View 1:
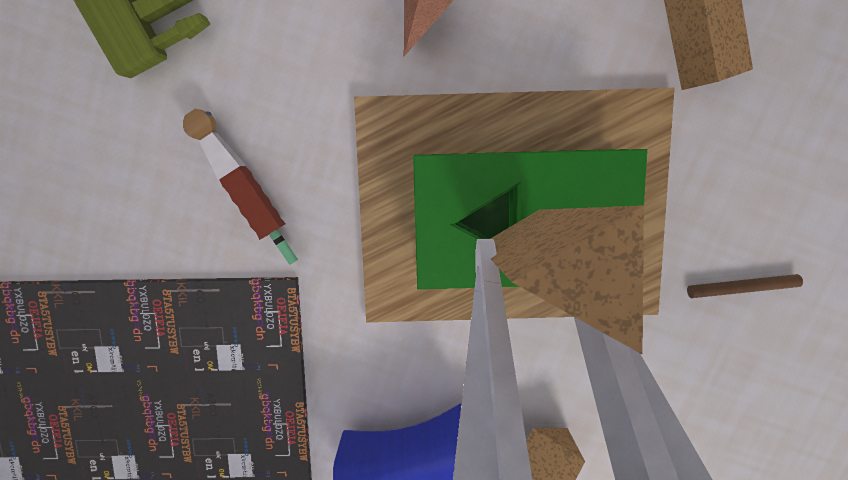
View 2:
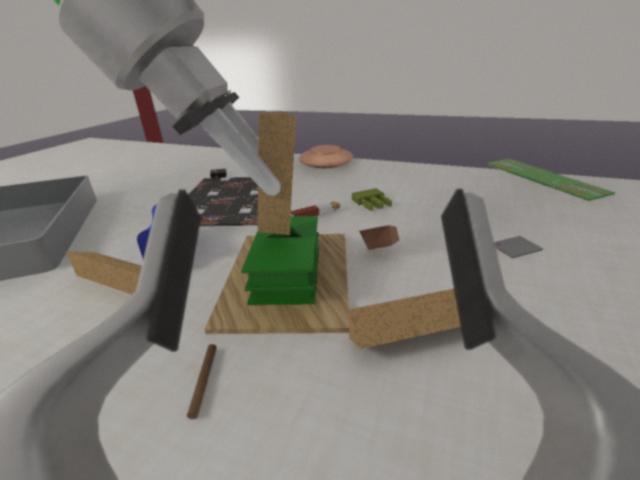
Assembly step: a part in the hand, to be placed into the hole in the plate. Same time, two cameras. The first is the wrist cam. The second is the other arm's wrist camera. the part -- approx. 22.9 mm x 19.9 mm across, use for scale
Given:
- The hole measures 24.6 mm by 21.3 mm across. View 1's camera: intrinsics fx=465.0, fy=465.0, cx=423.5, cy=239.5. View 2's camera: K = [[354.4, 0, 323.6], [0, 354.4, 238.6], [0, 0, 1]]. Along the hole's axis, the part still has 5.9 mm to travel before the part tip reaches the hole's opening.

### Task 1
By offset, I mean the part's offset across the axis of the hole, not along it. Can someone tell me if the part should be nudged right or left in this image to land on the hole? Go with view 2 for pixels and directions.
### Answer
It should be nudged right.
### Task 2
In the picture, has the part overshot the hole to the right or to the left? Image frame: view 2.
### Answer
It has overshot to the left.
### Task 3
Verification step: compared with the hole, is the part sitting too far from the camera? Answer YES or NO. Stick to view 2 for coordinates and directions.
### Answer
NO
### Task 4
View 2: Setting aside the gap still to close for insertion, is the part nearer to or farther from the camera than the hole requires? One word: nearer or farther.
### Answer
nearer
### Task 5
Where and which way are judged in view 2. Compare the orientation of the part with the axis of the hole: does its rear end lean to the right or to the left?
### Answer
right
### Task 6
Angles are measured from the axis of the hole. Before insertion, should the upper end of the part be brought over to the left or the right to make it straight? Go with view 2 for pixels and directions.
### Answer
left
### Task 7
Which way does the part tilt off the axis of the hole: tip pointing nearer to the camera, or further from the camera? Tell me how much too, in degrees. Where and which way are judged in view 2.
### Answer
1° nearer
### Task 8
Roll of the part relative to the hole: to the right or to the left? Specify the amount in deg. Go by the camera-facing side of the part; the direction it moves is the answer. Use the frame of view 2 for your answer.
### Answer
0°
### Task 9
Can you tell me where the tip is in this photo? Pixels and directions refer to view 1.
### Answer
[518, 245]
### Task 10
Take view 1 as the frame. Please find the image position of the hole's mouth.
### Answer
[496, 223]
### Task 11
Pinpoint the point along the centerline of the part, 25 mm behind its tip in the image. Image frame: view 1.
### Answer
[532, 251]
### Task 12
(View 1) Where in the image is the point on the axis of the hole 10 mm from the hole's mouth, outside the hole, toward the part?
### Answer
[501, 227]
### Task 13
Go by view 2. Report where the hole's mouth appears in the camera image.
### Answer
[285, 232]
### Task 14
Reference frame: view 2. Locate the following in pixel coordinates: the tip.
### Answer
[274, 229]
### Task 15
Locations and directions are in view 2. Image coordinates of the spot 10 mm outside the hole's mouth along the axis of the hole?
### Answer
[284, 220]
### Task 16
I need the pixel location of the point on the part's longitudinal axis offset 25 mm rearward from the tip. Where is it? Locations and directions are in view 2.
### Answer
[276, 197]
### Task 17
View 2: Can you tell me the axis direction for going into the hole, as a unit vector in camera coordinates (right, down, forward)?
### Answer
[0.04, 0.87, 0.49]
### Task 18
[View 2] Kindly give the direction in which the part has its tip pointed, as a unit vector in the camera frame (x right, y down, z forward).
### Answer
[-0.09, 0.89, 0.44]
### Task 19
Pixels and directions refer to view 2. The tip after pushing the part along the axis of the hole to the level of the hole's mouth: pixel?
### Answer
[275, 236]
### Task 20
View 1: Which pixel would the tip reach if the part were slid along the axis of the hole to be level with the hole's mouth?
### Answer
[515, 241]
